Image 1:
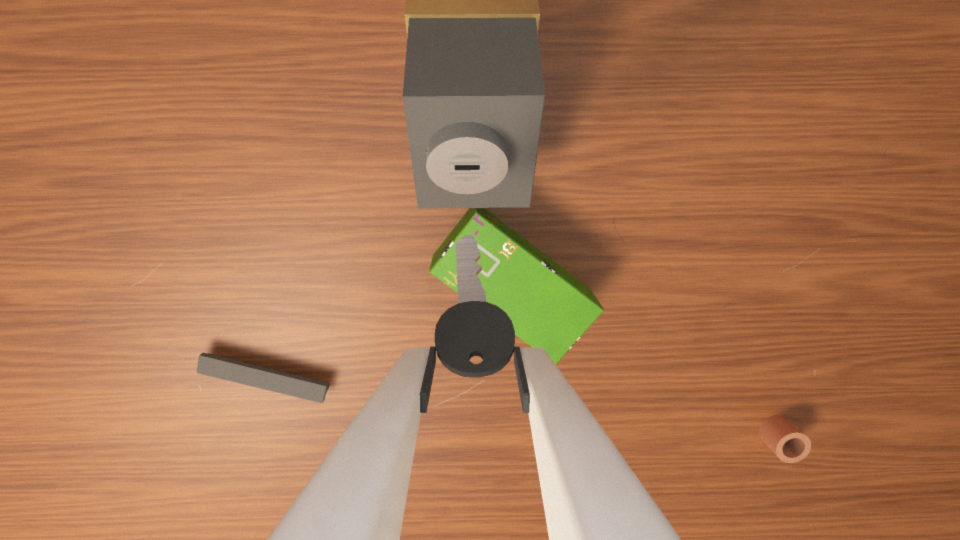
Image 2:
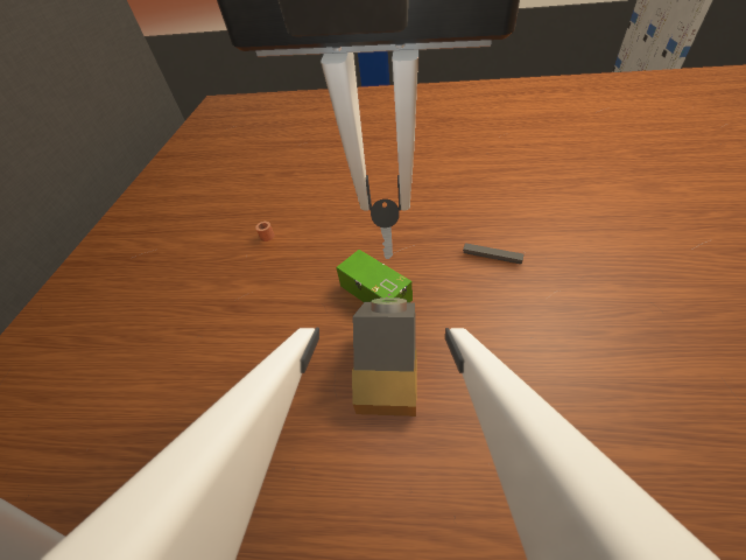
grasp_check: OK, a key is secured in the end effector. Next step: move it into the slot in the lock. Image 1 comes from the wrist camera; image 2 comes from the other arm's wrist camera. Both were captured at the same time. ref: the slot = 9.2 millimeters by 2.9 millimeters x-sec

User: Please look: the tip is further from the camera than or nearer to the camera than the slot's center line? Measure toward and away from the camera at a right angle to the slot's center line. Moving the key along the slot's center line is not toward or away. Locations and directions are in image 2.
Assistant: Nearer

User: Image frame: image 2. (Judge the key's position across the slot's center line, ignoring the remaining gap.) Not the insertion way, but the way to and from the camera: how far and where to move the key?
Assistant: 6 mm farther from the camera

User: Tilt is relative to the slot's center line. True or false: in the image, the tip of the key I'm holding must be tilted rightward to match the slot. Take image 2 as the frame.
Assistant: False

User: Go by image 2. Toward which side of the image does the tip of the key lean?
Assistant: Right

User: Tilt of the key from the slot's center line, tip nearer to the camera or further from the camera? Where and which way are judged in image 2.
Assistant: Further
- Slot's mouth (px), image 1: (467, 167)
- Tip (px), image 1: (468, 236)
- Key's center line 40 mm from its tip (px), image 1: (475, 348)
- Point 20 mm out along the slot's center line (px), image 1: (467, 210)
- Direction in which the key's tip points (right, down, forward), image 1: [-0.06, -0.82, 0.56]
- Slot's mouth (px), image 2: (389, 300)
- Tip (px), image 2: (387, 258)
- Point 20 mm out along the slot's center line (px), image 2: (388, 277)
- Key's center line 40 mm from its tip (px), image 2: (384, 209)
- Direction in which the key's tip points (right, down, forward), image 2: [0.06, 0.99, 0.15]
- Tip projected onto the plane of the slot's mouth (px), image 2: (388, 302)
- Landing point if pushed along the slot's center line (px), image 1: (467, 155)
